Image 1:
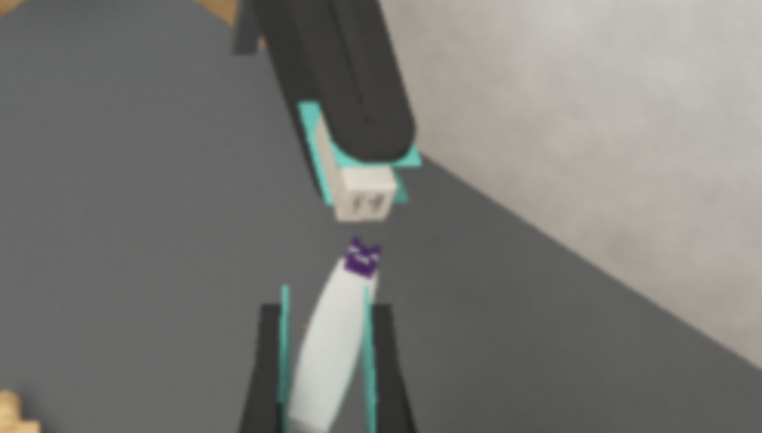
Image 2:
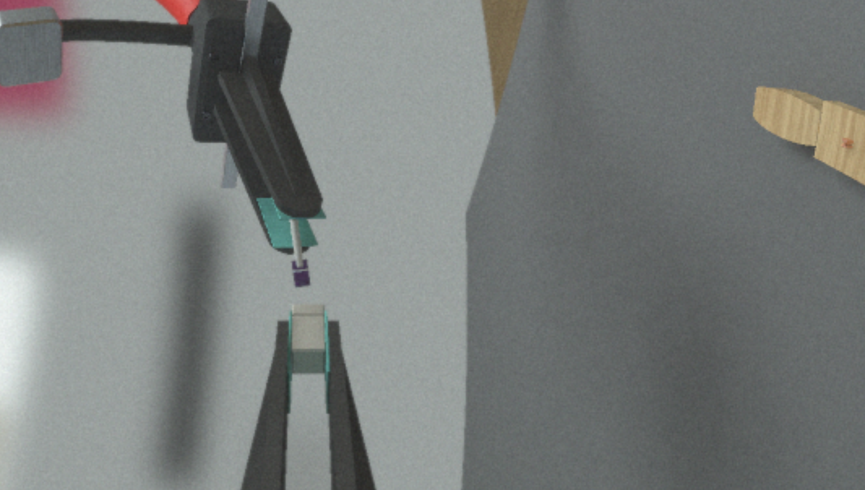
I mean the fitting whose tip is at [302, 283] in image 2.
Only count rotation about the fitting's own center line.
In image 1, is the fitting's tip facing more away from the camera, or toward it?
Away
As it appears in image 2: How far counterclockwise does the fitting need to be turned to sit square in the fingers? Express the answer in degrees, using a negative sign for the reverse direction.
-17.2
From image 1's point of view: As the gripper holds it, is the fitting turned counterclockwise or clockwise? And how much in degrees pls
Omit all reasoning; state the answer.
17.2° clockwise
